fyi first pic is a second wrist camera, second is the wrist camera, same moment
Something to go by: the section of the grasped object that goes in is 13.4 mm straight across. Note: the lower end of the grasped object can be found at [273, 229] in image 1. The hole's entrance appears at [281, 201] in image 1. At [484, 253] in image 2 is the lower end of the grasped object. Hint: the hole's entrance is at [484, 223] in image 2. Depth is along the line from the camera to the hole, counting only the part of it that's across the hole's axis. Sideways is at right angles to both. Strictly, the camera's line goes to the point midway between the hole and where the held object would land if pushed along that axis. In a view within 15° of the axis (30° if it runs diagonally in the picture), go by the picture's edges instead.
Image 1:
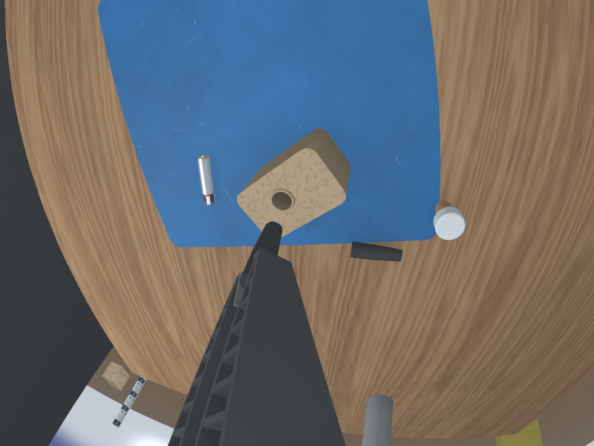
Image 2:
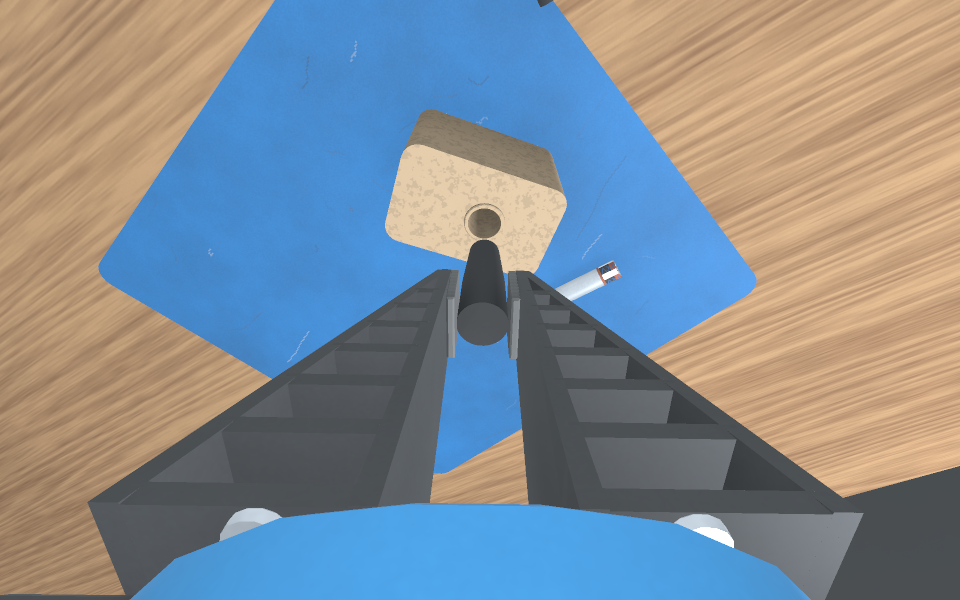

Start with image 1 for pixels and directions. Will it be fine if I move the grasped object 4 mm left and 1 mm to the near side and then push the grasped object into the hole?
No. Tilt the grasped object's back end 4.7° left, pivoting on its tip. Then make that move, and guide it straight in.
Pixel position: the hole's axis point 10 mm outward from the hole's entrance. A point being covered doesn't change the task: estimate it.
[277, 208]
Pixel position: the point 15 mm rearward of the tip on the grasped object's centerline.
[267, 245]
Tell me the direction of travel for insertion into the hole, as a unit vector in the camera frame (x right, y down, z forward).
[0.21, -0.52, 0.83]
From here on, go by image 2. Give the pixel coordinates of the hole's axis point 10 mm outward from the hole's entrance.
[484, 235]
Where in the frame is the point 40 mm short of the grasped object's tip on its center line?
[482, 315]
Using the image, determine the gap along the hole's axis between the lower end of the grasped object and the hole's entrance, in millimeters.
30 mm
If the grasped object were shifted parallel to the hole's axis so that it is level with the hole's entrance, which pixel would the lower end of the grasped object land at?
[485, 215]
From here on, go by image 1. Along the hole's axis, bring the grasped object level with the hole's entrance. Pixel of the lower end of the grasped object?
[286, 204]
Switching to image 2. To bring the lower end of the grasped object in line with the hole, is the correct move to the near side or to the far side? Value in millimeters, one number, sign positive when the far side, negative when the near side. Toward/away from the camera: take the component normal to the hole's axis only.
4
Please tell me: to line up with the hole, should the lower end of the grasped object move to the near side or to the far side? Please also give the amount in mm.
Far side, 4 mm
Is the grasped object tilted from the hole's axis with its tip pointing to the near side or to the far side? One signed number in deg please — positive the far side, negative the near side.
4.7
